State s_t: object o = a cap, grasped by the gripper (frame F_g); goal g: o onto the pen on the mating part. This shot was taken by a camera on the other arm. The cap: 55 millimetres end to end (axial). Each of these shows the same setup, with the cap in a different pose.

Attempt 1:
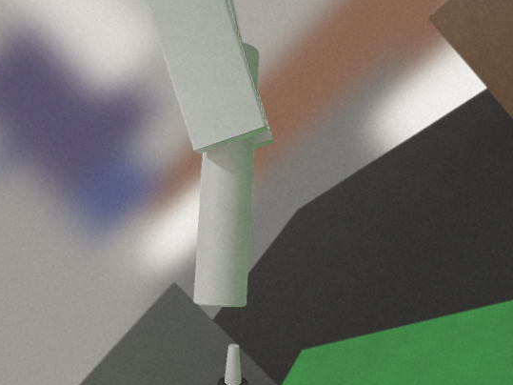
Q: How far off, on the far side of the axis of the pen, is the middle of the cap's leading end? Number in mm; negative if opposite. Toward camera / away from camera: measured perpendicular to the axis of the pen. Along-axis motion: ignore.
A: 0.6
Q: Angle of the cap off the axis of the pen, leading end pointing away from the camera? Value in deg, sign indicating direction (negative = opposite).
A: -9
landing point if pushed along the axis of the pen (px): [219, 344]

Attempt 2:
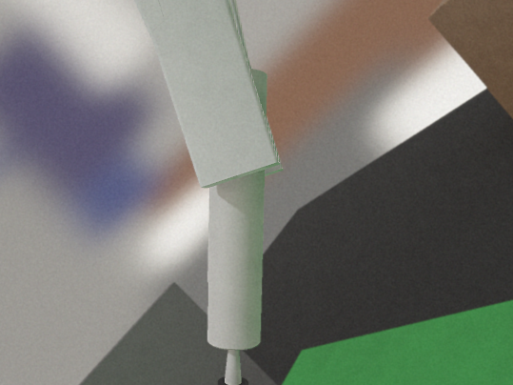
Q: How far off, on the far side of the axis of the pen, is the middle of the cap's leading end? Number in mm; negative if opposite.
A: 0.0
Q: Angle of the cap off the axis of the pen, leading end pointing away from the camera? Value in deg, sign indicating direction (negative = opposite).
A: 0
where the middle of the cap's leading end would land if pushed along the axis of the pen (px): [233, 345]

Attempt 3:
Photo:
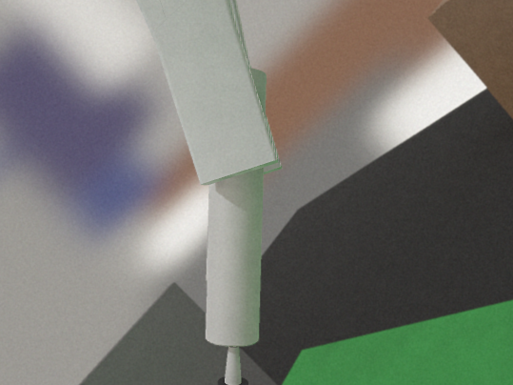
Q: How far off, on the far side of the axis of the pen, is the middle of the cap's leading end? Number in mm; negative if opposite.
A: -0.6
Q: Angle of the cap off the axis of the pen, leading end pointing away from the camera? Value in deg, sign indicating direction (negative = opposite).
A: -3
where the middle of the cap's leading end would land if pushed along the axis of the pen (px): [231, 346]

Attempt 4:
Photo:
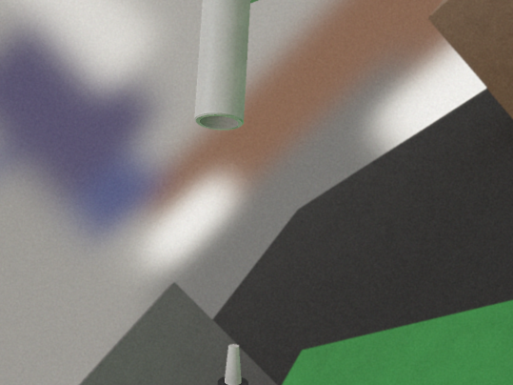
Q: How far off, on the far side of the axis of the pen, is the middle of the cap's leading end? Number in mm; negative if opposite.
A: 9.2
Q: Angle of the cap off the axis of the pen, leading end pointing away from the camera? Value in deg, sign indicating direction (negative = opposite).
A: -9
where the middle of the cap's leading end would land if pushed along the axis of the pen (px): [214, 332]

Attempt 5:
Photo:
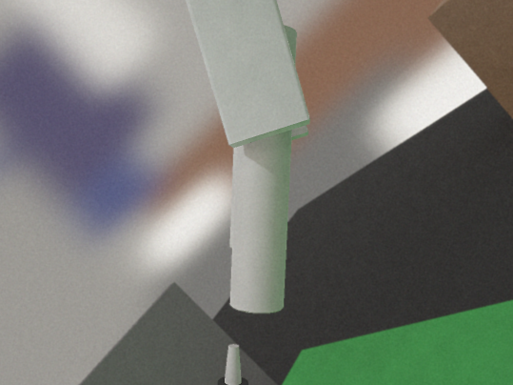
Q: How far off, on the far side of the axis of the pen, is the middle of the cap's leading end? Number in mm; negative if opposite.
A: -0.6
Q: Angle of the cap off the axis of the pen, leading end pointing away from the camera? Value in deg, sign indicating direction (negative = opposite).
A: 1
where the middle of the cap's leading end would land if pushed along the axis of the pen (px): [255, 347]

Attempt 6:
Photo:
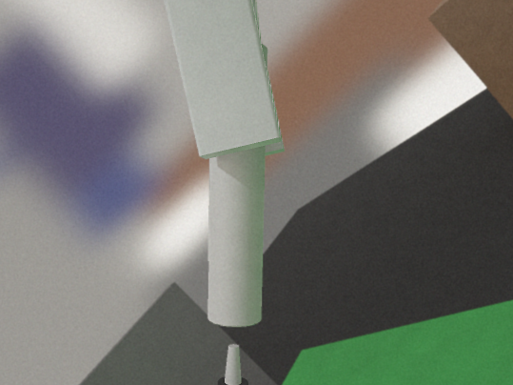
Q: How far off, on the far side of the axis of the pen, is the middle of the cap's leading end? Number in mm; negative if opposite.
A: -0.7
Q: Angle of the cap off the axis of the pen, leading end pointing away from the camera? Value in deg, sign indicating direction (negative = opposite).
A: 0
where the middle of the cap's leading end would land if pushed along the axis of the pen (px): [233, 347]

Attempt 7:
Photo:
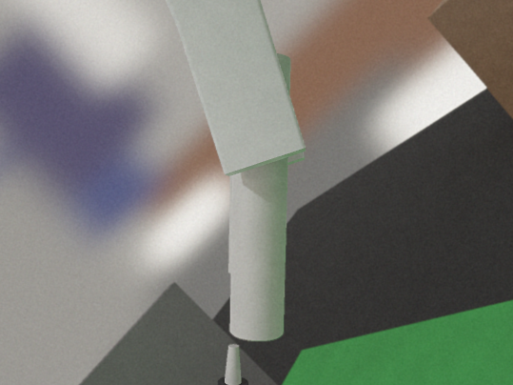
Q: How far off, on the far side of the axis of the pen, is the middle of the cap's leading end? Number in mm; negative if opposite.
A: -0.8
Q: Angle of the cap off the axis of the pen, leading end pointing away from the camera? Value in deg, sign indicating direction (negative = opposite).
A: 2
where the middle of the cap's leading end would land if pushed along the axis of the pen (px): [256, 347]

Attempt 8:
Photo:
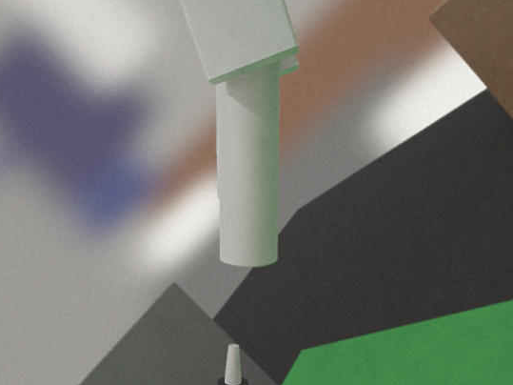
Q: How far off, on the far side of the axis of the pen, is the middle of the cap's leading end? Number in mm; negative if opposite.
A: -6.7
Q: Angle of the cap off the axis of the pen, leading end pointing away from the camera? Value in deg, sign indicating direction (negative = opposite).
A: 7
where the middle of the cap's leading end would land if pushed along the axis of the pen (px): [246, 357]
